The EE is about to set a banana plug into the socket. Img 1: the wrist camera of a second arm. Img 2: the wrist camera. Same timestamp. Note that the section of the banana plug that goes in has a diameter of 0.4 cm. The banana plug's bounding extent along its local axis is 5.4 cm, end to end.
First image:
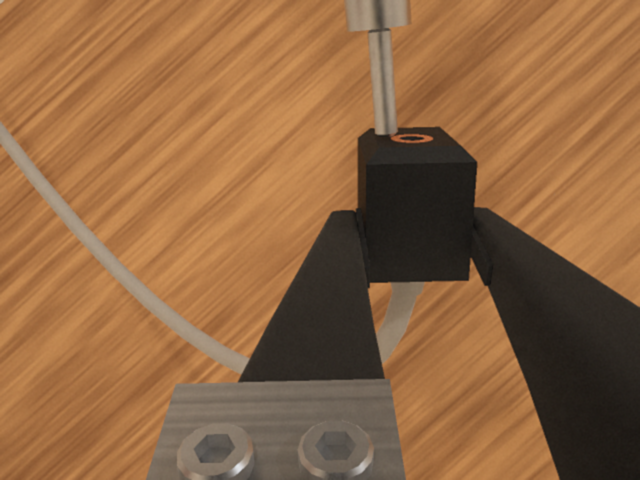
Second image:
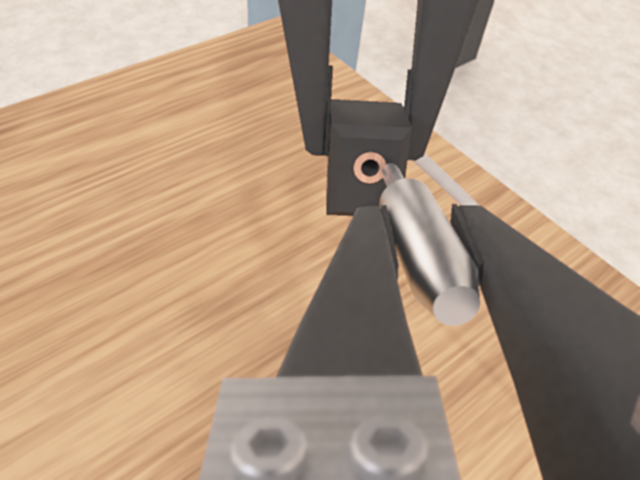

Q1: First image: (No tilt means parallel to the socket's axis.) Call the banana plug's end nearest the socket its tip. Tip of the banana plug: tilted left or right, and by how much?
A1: Right by 5°

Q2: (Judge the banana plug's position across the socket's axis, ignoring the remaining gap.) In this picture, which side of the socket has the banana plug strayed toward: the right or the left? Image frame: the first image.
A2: It has strayed toward the left.
